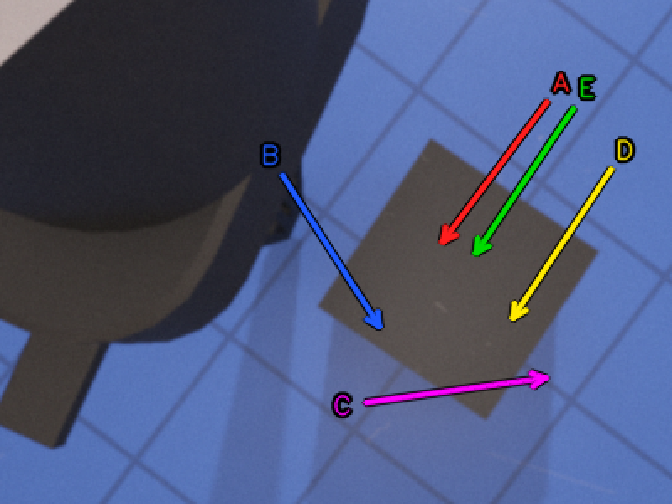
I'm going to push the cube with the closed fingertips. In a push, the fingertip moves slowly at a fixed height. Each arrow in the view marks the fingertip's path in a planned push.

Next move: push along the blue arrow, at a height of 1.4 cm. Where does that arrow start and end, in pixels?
From (282, 175) to (379, 326)

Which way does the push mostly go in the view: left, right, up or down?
down

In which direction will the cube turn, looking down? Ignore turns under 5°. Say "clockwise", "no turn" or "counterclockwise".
counterclockwise
